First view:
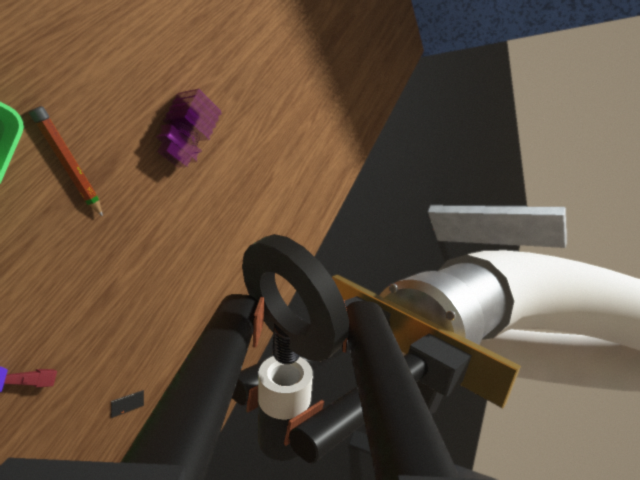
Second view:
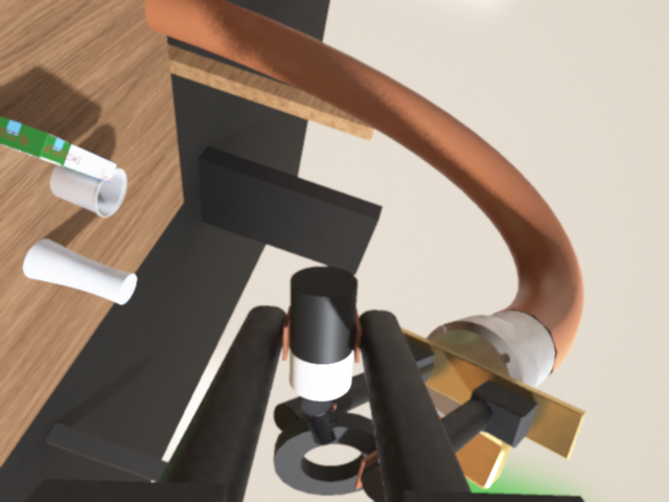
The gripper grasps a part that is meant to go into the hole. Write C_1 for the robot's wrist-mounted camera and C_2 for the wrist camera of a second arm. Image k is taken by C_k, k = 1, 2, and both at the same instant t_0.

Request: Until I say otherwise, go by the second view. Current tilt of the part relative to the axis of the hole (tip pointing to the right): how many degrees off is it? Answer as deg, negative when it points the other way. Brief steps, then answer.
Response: Tip at [315, 401]
30 mm back along its center line: [333, 457]
If it were straight, that would be at [313, 474]
The difference has a component of 19.8 px to the right
At about 2.98 px/mm, that's 19.8 / 2.98 = 6.6 mm
Its tail end leans asin(6.6 / 30) = 13° that way, so its tip points to the left
So: -13

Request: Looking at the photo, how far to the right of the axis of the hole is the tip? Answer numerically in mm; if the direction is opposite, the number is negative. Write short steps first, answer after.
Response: Tip at [315, 401], hole at [320, 379]
Gap along the axis ≈ 7.6 mm
Pushed straight in, it lands at [316, 381]
Its miss has a component of 3.4 px to the left
Scale that way ≈ 3.34 px/mm
Offset = 3.4 / 3.34 = 1.0 mm
So: -1.0

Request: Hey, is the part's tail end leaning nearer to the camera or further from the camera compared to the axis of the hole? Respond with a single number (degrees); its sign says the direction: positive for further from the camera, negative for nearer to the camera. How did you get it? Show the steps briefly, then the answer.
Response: Tip at [315, 401]
30 mm back along its center line: [333, 457]
If it were straight, that would be at [313, 474]
The difference has a component of 14.3 px further from the camera
At about 2.46 px/mm, that's 14.3 / 2.46 = 5.8 mm
Its tail end leans asin(5.8 / 30) = 11° that way, so its tip points nearer to the camera
So: 11

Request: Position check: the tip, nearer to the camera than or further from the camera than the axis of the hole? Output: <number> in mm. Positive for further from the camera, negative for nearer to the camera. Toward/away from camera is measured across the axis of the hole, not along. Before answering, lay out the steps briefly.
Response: The second view: tip at [315, 401], hole at [320, 379]
The first view: tip at [286, 352], hole at [285, 372]
Let g be the gap along the axis, d the offset away from the second view's camera, and s the offset to the right in the second view
s ≈ -1.0 mm
In the second view it looks 6.7 mm out along the axis: 0.78 g - 0.62 d = 6.7
In the first view it looks 0.1 mm across the axis (right is positive): -0.69 d + 0.72 s = 0.1
Solving: g = 7.6 mm, d = -1.2 mm
So: -1.2
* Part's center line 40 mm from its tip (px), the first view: [294, 273]
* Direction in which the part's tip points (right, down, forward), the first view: [-0.10, 0.73, 0.68]
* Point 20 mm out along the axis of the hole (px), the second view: [318, 430]
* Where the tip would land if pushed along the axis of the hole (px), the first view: [286, 369]
